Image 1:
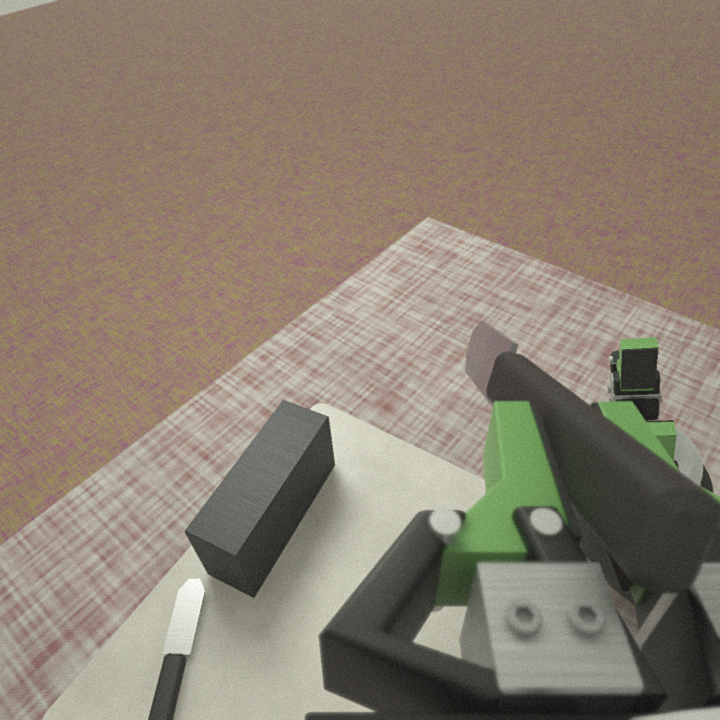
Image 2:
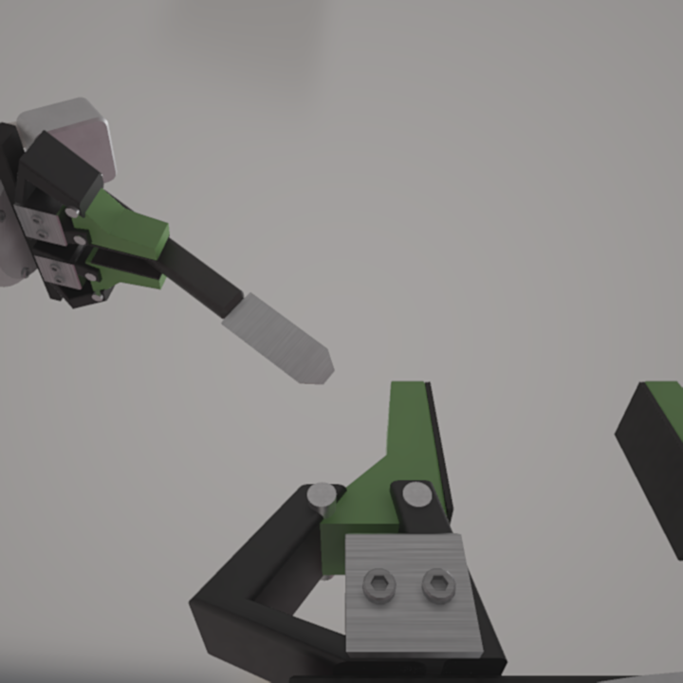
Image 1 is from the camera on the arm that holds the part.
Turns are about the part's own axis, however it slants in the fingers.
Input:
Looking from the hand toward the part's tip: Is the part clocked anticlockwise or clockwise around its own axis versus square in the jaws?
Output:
clockwise
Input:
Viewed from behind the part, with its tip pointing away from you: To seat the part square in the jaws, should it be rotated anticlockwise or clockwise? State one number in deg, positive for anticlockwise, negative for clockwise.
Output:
14
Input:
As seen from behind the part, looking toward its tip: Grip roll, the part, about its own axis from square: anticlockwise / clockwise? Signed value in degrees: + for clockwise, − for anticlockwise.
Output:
14
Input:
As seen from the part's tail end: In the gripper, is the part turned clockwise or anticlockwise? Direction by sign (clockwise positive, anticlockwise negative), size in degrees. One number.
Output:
14
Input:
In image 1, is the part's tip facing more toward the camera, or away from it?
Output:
away
